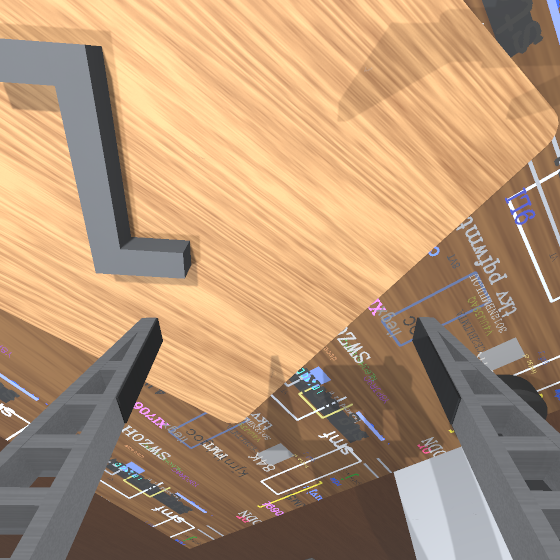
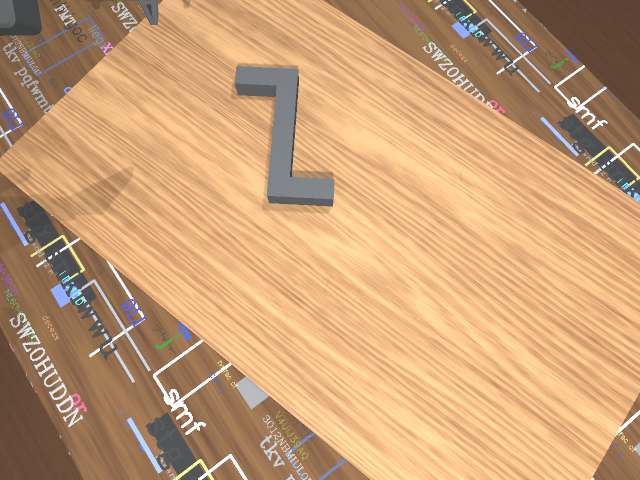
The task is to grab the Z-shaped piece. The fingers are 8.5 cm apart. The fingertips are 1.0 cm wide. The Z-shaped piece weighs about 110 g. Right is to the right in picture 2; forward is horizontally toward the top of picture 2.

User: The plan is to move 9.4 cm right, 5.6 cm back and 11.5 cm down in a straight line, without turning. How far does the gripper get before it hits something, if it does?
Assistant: All the way
